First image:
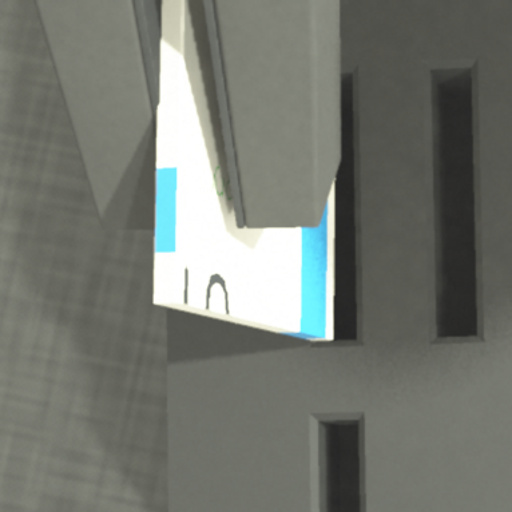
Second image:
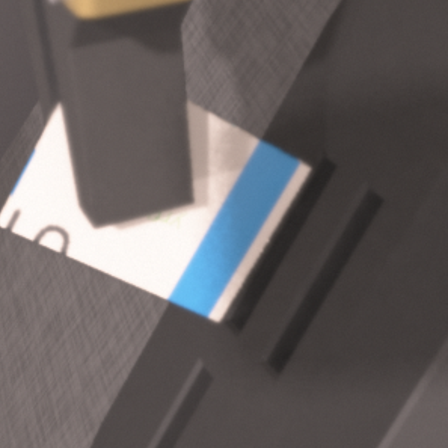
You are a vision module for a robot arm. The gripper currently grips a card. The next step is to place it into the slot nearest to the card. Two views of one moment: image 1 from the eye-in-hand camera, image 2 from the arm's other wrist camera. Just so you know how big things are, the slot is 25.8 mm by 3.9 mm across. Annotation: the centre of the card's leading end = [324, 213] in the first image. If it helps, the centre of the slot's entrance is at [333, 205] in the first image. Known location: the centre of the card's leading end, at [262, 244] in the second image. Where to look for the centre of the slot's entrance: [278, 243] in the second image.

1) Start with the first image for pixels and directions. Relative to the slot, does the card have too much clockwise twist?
Yes.
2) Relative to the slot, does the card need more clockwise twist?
No.
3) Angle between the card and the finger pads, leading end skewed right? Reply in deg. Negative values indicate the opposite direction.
11
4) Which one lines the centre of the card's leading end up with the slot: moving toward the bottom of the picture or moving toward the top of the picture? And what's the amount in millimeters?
1.1 mm up
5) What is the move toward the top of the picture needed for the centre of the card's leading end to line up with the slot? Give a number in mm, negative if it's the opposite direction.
1.1
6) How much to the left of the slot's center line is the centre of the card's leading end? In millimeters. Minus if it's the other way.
0.5
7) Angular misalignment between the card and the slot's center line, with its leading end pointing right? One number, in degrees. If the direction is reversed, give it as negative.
11
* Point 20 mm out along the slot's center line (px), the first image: [292, 163]
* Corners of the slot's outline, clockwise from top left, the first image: [311, 72], [351, 71], [356, 339], [315, 340]
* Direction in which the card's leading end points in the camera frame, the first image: [0.28, 0.07, 0.96]
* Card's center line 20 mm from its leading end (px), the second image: [131, 179]
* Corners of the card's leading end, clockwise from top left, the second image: [307, 164], [311, 169], [219, 322], [216, 315]
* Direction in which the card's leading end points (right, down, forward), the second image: [0.81, 0.38, 0.44]
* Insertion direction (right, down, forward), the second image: [0.74, 0.29, 0.61]
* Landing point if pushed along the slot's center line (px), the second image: [272, 248]
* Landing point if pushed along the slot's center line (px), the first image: [327, 216]
